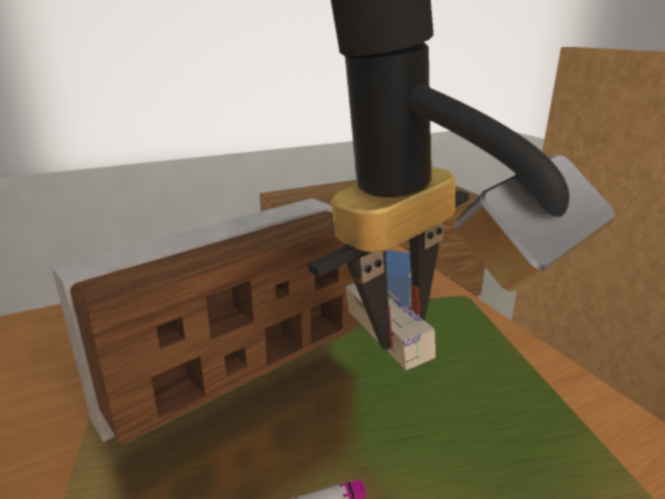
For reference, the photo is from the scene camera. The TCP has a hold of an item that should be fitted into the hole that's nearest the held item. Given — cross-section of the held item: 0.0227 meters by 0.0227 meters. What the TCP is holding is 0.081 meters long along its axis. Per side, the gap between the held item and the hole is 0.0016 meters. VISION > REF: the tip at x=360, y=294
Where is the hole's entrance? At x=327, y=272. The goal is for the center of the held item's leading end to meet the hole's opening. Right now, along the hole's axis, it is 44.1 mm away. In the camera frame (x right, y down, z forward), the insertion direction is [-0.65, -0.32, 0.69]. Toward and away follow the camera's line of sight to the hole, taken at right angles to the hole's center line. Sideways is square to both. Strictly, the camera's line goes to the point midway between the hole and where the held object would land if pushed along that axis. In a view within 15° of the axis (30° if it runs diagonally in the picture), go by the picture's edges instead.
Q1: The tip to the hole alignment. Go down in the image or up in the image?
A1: Up

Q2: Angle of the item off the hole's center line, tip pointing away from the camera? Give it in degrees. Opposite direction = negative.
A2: 13

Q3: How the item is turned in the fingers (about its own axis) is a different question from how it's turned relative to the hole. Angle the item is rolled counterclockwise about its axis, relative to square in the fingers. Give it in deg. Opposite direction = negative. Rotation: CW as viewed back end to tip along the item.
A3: 0

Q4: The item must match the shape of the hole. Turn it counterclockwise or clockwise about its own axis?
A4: Clockwise

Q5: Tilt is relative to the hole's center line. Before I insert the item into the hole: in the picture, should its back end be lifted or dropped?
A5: Lifted

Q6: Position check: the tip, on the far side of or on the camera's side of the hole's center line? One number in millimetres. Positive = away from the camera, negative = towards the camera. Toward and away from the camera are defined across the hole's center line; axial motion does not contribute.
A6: -2.8

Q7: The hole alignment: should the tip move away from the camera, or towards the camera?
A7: Away

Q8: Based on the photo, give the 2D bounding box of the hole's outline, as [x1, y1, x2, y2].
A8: [314, 254, 338, 291]

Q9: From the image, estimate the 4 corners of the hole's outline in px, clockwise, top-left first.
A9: x=314, y=263, x=338, y=254, x=338, y=281, x=315, y=291

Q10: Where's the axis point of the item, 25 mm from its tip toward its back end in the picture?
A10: x=376, y=309

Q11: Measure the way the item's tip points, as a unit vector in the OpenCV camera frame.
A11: [-0.42, -0.36, 0.84]

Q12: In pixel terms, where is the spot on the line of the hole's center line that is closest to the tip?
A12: x=363, y=292

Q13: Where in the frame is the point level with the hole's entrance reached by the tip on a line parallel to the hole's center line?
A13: x=323, y=274
